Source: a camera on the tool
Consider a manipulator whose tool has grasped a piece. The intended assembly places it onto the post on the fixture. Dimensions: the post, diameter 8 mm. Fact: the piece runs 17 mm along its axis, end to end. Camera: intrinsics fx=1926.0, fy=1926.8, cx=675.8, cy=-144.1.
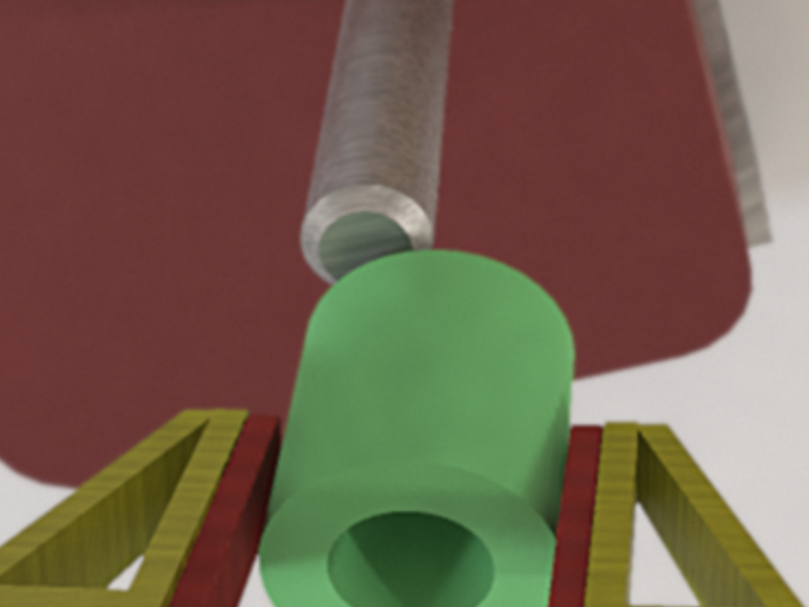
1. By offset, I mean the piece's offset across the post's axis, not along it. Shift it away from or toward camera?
Toward
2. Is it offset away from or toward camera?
Away
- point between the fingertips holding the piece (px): [426, 452]
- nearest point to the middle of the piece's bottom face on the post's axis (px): [364, 260]
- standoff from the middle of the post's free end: 1.0 mm
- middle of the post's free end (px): [365, 250]
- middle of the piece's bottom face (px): [440, 349]
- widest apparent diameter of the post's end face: 94 px
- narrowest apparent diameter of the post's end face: 77 px
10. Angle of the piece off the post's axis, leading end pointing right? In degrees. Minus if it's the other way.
+2
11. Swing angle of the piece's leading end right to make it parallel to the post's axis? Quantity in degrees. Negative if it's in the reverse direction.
-2
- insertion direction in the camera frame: [-0.07, -0.40, 0.91]
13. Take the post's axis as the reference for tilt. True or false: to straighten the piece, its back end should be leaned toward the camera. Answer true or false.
true
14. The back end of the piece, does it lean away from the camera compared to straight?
Yes
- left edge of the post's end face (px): [318, 247]
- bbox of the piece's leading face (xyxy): [308, 246, 573, 445]
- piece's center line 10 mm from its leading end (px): [423, 474]
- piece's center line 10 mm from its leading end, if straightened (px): [432, 461]
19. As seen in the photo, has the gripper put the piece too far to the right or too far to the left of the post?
It has put it too far to the right.
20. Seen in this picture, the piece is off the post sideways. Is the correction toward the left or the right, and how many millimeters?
Toward the left, 5.1 mm
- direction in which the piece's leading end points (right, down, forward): [-0.01, -0.49, 0.87]
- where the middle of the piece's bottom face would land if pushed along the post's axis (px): [441, 338]
